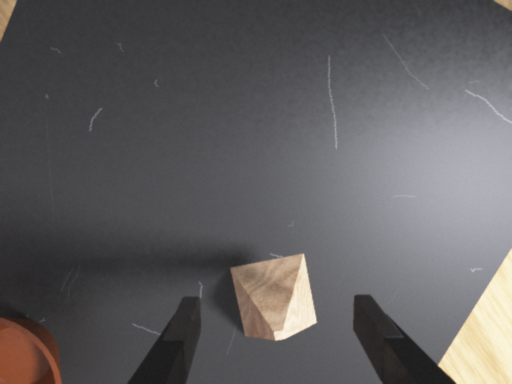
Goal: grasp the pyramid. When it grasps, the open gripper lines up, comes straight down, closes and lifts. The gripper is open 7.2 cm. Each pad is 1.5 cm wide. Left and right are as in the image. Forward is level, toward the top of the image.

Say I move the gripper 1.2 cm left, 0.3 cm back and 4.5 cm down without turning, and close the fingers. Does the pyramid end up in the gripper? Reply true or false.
false

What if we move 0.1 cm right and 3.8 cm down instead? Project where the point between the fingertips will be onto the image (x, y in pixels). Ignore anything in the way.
(273, 281)

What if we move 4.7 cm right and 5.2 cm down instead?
(348, 273)
